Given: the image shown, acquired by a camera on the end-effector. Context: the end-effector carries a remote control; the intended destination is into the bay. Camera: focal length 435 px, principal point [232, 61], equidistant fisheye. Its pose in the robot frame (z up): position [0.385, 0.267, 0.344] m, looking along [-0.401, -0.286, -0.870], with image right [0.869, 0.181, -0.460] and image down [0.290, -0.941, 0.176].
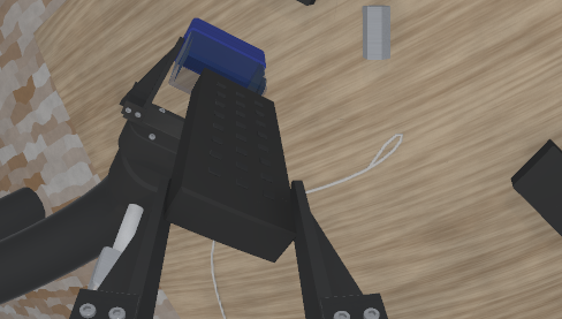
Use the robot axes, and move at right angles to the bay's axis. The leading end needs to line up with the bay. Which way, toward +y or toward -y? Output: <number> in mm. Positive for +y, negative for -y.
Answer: 0.0
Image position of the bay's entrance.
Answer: [217, 86]
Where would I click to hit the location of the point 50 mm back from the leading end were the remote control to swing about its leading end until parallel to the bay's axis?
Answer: [231, 142]
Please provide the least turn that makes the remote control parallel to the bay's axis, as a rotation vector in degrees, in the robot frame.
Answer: [4, 0, -2]
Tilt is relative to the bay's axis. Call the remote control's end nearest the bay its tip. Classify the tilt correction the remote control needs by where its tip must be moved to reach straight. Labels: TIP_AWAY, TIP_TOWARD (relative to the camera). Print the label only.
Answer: TIP_TOWARD
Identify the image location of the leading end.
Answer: [232, 95]
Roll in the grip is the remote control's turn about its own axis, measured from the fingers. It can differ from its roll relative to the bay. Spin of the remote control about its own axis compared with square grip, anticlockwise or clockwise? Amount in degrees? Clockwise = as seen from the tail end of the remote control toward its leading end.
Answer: Clockwise, 27°
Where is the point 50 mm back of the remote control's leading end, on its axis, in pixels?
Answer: [232, 136]
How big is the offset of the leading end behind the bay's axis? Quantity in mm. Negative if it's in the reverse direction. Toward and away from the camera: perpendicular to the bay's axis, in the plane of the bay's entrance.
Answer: 1.1
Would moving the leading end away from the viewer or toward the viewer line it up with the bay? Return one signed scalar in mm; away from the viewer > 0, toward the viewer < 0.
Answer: -1.1
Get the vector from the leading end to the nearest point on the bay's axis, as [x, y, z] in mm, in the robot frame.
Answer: [-8.5, 0.0, 4.5]
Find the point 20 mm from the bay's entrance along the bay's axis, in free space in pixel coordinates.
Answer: [215, 102]
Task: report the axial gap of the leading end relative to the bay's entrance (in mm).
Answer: 8.3 mm
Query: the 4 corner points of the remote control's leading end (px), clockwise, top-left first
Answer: [205, 68], [271, 101], [259, 120], [194, 89]
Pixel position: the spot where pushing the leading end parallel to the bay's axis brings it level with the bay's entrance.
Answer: [233, 89]
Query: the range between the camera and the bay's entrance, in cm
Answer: 26.6 cm
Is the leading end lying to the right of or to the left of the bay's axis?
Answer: Right
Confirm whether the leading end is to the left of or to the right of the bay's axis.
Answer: Right
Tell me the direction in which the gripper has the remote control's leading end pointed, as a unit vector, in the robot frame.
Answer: [-0.47, 0.04, -0.88]
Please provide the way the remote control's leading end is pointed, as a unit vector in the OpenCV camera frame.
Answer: [0.01, -0.33, 0.94]
